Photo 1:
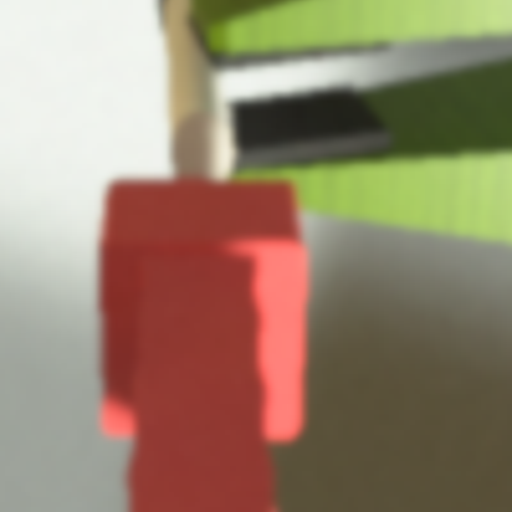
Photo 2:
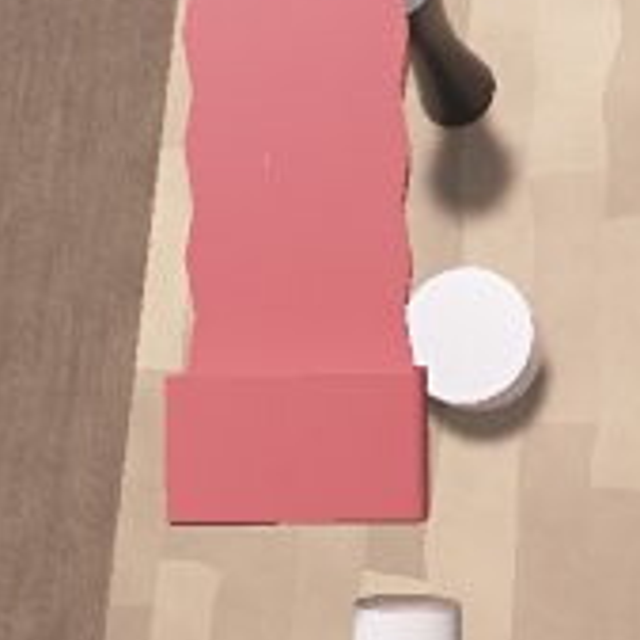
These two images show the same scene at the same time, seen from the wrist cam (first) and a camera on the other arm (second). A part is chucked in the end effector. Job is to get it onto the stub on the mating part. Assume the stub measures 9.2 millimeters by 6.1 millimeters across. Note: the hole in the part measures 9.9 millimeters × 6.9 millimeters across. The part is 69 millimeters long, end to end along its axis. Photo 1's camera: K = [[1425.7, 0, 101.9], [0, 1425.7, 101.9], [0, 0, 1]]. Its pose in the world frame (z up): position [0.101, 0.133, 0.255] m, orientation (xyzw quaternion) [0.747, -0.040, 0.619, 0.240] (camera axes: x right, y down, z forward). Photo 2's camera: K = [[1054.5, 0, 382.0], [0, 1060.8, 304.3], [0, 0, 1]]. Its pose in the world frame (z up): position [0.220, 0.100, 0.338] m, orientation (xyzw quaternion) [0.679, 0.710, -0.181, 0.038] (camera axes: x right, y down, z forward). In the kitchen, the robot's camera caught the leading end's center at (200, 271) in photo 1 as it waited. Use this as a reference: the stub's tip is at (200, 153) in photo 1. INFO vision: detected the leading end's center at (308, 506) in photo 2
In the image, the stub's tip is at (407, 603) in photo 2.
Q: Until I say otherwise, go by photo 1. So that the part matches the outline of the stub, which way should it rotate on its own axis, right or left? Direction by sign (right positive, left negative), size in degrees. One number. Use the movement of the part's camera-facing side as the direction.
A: 0

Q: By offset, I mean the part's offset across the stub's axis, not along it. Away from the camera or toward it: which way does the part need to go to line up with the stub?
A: toward

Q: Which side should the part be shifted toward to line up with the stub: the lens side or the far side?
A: the lens side

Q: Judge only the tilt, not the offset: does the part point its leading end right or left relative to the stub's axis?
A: Right

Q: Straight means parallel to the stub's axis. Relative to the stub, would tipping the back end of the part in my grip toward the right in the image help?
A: Yes

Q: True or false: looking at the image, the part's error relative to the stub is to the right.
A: False

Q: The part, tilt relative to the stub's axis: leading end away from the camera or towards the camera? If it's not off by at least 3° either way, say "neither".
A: neither

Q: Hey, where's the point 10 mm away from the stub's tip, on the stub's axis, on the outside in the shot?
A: (204, 202)

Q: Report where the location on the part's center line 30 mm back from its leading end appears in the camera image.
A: (200, 486)

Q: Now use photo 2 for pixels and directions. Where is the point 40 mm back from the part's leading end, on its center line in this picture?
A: (301, 39)

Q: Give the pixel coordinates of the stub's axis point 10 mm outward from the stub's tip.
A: (408, 485)

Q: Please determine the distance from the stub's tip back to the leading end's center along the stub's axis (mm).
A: 8.0 mm

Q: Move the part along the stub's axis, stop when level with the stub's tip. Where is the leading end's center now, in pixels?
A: (307, 600)

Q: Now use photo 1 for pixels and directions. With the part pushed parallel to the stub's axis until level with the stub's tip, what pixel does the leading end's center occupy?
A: (197, 229)

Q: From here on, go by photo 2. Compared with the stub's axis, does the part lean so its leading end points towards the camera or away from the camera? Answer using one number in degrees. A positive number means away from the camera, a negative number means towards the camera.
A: -2

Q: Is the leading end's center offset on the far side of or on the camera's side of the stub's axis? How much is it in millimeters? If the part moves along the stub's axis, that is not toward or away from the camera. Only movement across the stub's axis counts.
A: Far side, 0.9 mm

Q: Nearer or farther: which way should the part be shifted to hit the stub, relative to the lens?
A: Nearer
